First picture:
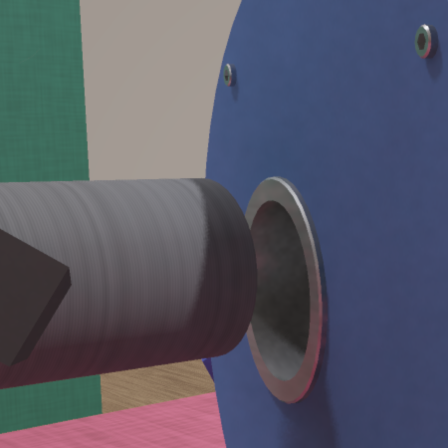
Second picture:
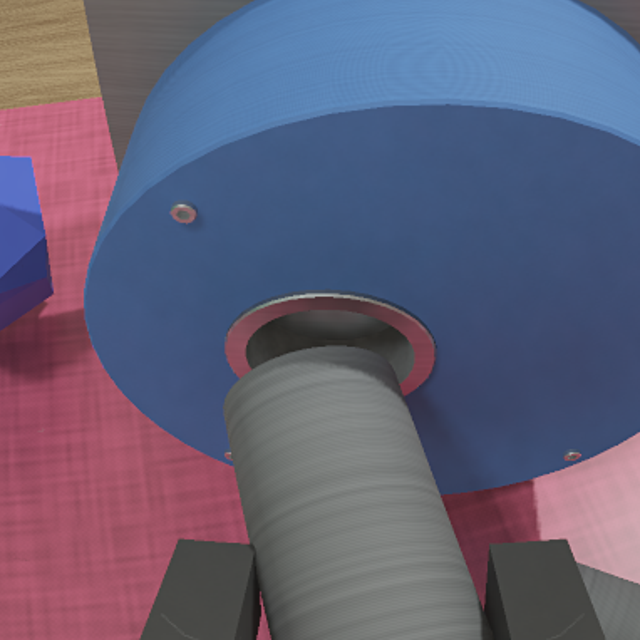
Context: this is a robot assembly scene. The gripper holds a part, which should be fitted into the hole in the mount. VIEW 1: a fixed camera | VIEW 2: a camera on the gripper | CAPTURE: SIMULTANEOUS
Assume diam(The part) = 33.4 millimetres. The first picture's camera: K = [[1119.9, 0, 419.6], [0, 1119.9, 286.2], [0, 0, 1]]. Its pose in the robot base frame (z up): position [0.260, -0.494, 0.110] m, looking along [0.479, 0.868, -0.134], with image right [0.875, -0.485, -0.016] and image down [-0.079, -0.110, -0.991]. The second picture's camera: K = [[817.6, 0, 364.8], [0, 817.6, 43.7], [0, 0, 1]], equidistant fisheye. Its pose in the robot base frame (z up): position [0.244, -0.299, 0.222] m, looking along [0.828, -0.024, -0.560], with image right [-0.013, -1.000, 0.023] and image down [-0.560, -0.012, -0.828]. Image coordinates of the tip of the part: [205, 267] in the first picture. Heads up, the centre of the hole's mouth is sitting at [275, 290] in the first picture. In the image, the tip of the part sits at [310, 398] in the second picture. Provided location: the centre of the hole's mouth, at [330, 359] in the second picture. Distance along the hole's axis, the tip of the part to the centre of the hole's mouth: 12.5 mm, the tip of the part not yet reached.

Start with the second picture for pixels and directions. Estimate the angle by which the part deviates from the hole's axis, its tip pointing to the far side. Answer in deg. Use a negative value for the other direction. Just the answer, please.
+2
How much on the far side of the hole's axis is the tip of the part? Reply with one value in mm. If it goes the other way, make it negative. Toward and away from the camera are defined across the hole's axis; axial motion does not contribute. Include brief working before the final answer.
The second picture: tip at [310, 398], hole at [330, 359]
The first picture: tip at [205, 267], hole at [275, 290]
Let g be the gap along the axis, d the offset away from the second picture's camera, and s the offset to the right in the second picture
s ≈ -3.4 mm
In the second picture it looks 7.7 mm out along the axis: 0.83 g + 0.56 d + 0.01 s = 7.7
In the first picture it looks -5.3 mm across the axis (down is positive): 0.98 d + 0.19 s = -5.3
Solving: g = 12.5 mm, d = -4.7 mm
Final answer: -4.7
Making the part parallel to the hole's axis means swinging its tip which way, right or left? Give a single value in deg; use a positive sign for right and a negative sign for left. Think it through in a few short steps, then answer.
Tip at [310, 398]
30 mm back along its center line: [350, 538]
If it were straight, that would be at [302, 543]
The difference has a component of 47.3 px right
At about 5.98 px/mm, that's 47.3 / 5.98 = 7.9 mm
Its back end leans asin(7.9 / 30) = 15° that way, so its tip points left
Final answer: +15
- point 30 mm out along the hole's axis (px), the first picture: [116, 304]
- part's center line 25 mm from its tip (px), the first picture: [80, 278]
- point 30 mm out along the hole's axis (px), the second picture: [324, 491]
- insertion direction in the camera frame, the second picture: [0.01, -0.56, 0.83]
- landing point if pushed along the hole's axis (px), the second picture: [314, 345]
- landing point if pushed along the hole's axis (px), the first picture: [269, 263]
